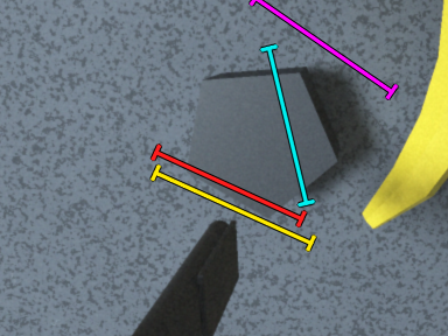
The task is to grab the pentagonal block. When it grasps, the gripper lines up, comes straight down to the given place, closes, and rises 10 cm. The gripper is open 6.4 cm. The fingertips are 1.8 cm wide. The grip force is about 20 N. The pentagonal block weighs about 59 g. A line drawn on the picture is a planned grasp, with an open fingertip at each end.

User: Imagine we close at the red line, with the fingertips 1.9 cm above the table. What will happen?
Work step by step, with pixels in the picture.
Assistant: Open fingertips: (156, 152) and (301, 218)
Way in: clear.
The fingers overlap it by 1.1 cm from their tips.
Width at the pads: 4.0 cm
Once gripped, the pads press on it about 20° from head-on.
Weight: about 59 g
Center of mass: (265, 134), 2.2 cm horizontally from the middle of where it's gripped
The pads can hold that.
Answer: It's held firmly, and lifts cleanly.
